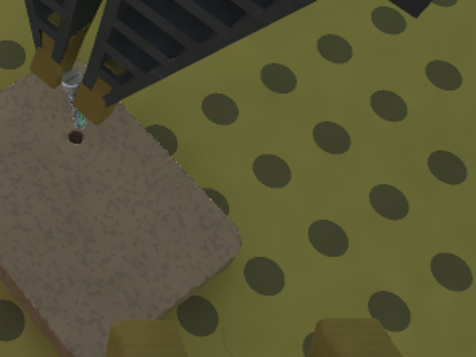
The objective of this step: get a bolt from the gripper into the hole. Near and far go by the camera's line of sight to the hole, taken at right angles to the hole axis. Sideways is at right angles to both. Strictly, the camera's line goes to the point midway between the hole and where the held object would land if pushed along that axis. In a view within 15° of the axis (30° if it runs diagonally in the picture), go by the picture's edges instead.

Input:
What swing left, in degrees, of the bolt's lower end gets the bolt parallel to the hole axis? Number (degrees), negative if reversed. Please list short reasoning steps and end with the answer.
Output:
Lower end at (80, 124)
10 mm back along its center line: (75, 98)
If it were straight, that would be at (87, 105)
The difference has a component of 13.5 px left
At about 4.05 px/mm, that's 13.5 / 4.05 = 3.3 mm
Its top leans asin(3.3 / 10) = 19° that way, so its lower end points right
Final answer: 19

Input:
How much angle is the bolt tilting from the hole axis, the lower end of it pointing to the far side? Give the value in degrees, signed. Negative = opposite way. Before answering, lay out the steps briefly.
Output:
Lower end at (80, 124)
10 mm back along its center line: (75, 98)
If it were straight, that would be at (87, 105)
The difference has a component of 4.2 px to the far side
At about 3.35 px/mm, that's 4.2 / 3.35 = 1.3 mm
Its top leans asin(1.3 / 10) = 7° that way, so its lower end points to the near side
Final answer: -7

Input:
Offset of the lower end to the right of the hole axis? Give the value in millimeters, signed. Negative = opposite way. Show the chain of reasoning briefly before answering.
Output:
Lower end at (80, 124), hole at (76, 136)
Gap along the axis ≈ 6.2 mm
Pushed straight in, it lands at (76, 136)
Its miss has a component of 0.0 px right
Scale that way ≈ 3.89 px/mm
Offset = 0.0 / 3.89 = 0.0 mm
Final answer: 0.0

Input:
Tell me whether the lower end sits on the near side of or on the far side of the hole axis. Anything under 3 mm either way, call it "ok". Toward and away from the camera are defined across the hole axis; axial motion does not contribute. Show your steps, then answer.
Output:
Lower end at (80, 124), hole at (76, 136)
Gap along the axis ≈ 6.2 mm
Pushed straight in, it lands at (76, 136)
Its miss has a component of 0.9 px to the far side
Scale that way ≈ 3.27 px/mm
Offset = 0.9 / 3.27 = 0.3 mm
Final answer: ok
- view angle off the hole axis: 30°
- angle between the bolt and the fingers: 22°
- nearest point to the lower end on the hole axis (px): (80, 125)
